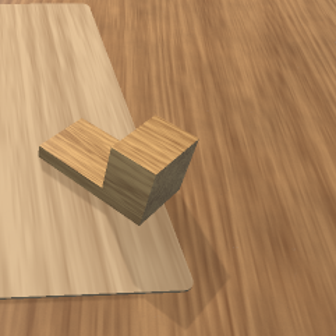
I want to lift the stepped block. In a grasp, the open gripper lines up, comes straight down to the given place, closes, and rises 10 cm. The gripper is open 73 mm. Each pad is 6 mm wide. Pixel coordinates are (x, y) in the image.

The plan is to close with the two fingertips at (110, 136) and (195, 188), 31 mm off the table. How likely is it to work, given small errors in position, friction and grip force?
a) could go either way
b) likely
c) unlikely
b
